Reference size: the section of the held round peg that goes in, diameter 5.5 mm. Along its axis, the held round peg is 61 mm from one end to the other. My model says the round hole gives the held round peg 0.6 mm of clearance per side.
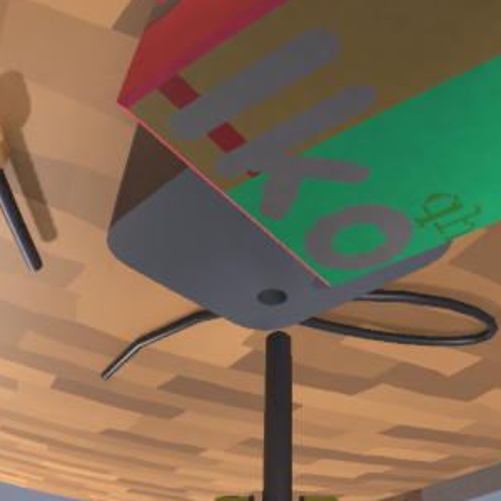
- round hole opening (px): (272, 297)
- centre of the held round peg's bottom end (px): (278, 335)
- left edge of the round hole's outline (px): (256, 297)
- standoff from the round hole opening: 6.9 mm
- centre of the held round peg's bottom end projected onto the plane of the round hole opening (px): (278, 307)
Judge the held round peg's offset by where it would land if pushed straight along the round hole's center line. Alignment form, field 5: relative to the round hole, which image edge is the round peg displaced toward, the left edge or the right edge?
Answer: Right edge
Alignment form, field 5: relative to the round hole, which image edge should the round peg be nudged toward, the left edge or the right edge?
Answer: Left edge
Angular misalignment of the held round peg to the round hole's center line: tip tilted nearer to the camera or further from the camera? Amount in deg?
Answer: 0 degrees
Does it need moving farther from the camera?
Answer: No.
